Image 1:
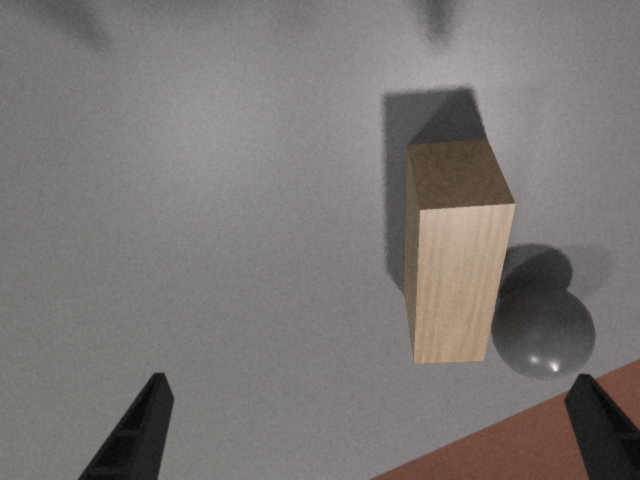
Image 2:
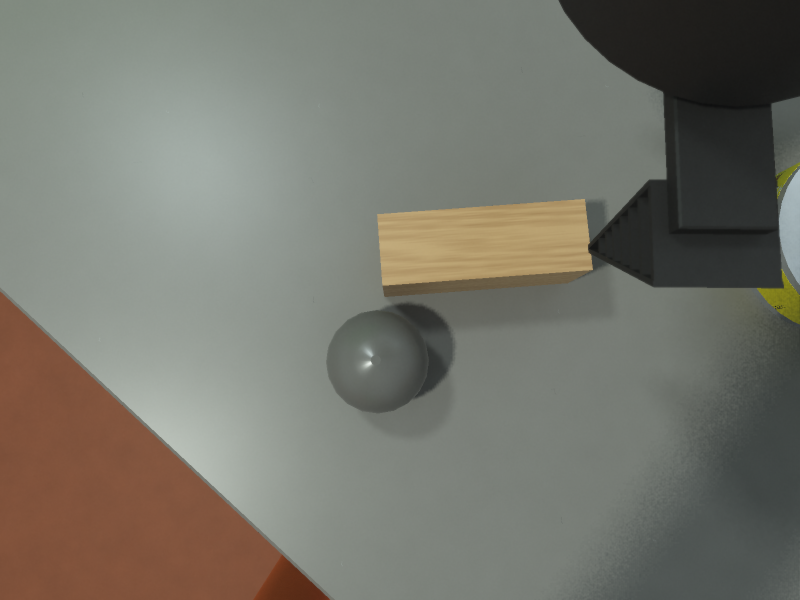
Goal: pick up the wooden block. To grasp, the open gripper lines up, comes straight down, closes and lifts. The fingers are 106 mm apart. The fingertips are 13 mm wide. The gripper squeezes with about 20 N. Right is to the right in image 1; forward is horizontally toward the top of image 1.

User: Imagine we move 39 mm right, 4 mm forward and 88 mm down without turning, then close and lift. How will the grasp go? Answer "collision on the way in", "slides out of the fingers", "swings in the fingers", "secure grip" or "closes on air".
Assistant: secure grip

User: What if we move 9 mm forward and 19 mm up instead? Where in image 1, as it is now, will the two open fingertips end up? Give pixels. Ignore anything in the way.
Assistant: (141, 439) and (615, 442)
